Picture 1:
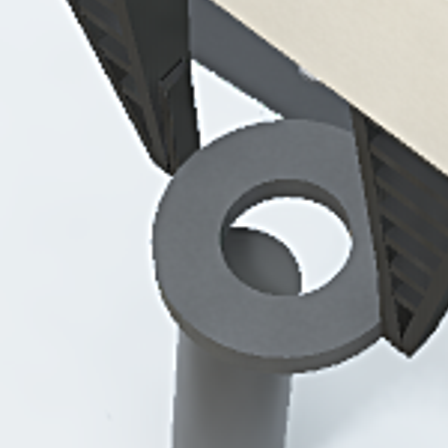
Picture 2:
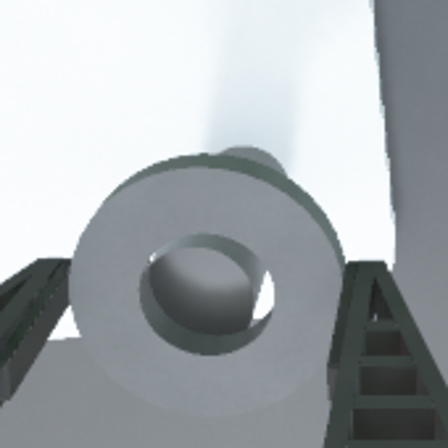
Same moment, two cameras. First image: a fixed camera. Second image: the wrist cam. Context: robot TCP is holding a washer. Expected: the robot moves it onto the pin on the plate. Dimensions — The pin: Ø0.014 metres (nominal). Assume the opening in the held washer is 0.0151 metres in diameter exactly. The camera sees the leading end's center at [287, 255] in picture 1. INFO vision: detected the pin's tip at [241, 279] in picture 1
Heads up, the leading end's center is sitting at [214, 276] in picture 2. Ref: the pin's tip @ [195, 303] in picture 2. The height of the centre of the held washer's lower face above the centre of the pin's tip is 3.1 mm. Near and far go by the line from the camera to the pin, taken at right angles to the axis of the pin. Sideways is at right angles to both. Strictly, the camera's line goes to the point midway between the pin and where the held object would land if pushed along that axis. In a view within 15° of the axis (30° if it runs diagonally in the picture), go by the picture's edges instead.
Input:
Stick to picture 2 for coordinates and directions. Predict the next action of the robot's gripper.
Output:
Swing the washer's back end 6° toward the viewer, pivoting on its leading end. Move the washer 0.9 mm to the left and 5.3 mm away from the viewer. Then guide it straight on.
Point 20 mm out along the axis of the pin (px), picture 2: [160, 382]
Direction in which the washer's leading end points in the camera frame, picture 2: [-0.02, -0.26, 0.97]
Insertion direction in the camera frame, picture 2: [-0.06, -0.18, 0.98]
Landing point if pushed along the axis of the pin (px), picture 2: [218, 266]
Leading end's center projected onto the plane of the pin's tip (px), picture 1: [285, 269]
